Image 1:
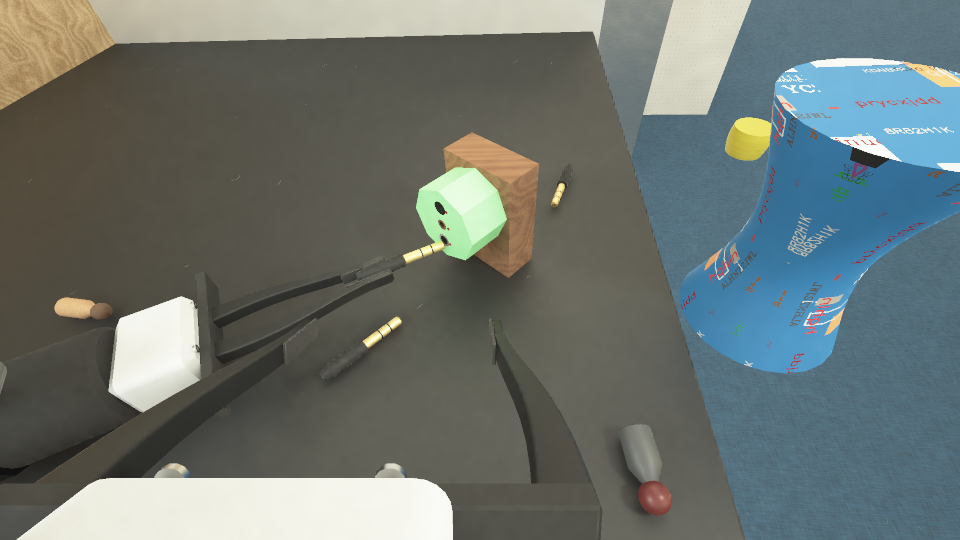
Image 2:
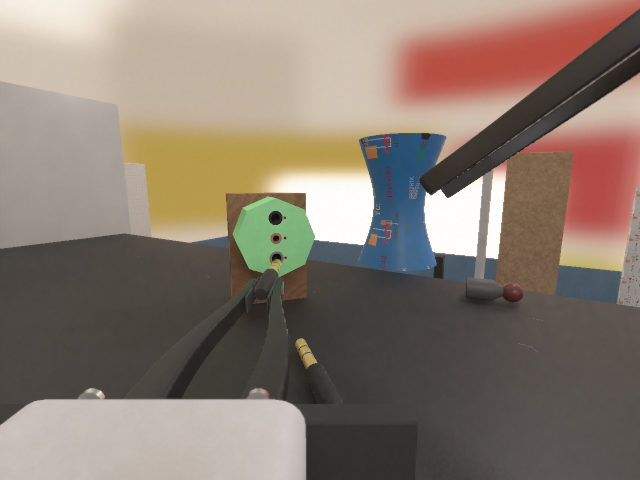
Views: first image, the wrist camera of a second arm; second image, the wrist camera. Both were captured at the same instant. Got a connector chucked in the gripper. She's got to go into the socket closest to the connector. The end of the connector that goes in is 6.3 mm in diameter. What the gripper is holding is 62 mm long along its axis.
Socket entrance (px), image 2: (276, 258)
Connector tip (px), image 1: (444, 244)
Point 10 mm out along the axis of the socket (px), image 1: (433, 247)
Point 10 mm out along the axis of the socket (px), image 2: (279, 261)
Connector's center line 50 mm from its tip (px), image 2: (264, 286)

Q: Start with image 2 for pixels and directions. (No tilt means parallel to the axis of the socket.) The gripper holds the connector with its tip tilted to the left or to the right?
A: The tip is tilted to the right.

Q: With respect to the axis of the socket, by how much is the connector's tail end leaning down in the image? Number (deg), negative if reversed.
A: 1
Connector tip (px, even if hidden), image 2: (277, 263)
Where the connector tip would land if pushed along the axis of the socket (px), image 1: (444, 243)

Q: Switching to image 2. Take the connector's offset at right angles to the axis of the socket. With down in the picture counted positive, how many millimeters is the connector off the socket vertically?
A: 3.3 mm

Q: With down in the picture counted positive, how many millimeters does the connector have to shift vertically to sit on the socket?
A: -3.3 mm
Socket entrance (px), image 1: (444, 240)
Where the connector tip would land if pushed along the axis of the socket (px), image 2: (277, 262)
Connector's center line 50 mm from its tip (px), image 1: (374, 271)

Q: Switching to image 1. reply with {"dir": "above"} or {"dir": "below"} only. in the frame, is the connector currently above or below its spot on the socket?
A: {"dir": "below"}

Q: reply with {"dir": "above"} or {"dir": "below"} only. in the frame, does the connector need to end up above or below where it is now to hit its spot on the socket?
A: {"dir": "above"}

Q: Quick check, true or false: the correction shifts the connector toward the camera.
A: True

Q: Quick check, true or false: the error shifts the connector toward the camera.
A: False
